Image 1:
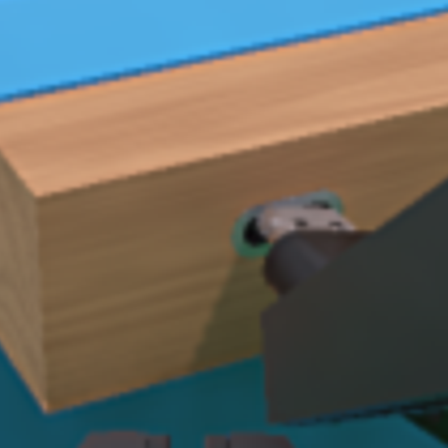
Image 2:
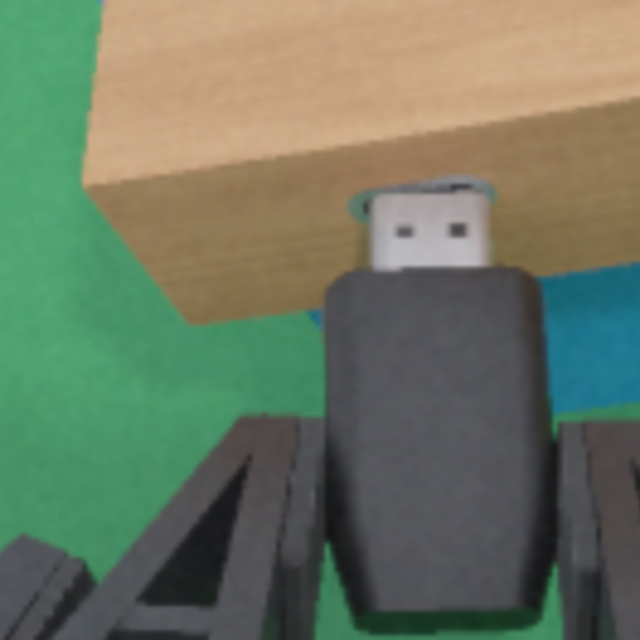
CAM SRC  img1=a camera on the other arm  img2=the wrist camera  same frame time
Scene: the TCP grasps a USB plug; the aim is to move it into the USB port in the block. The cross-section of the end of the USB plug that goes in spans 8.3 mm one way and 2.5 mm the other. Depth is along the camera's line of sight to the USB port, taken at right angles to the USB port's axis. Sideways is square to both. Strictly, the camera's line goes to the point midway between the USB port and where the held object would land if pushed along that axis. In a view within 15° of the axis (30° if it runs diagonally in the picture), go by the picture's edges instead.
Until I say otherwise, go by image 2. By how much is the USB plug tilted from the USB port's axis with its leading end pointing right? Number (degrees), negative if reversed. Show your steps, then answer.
Leading end at [429, 199]
30 mm back along its center line: [446, 600]
If it were straight, that would be at [431, 597]
The difference has a component of 15.1 px right
At about 15.94 px/mm, that's 15.1 / 15.94 = 0.9 mm
Its tail end leans asin(0.9 / 30) = 2° that way, so its leading end points left
=> -2

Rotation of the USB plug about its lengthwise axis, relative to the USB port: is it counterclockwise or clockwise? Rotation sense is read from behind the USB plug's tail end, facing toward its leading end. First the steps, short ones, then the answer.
Across its leading end, its midline runs from [371, 201] to [487, 198]
Matched to the USB port, that would run from [374, 209] to [486, 189]
So it's rolled about 16° clockwise
=> clockwise

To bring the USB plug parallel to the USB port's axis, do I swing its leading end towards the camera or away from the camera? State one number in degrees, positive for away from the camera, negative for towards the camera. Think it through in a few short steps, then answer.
If it were straight, the USB plug would be seen about 57° from end-on
It's seen about 58° from end-on
Its tail end leans 58 - 57 = 1° away from the camera, so its leading end points towards the camera
=> +1
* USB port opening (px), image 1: [287, 223]
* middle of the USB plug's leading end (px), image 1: [296, 218]
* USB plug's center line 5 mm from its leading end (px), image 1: [325, 246]
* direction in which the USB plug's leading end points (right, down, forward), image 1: [-0.47, -0.36, 0.81]
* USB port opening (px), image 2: [421, 201]
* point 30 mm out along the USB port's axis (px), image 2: [422, 597]
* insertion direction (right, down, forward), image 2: [-0.03, -0.77, 0.64]
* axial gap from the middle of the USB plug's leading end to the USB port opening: 0.3 mm
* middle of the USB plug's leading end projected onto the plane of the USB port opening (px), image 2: [429, 196]
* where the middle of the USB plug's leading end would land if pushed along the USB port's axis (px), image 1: [295, 217]

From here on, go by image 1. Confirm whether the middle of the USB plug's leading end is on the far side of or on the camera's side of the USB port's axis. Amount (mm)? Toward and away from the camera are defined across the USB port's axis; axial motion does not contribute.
0.1 mm to the far side
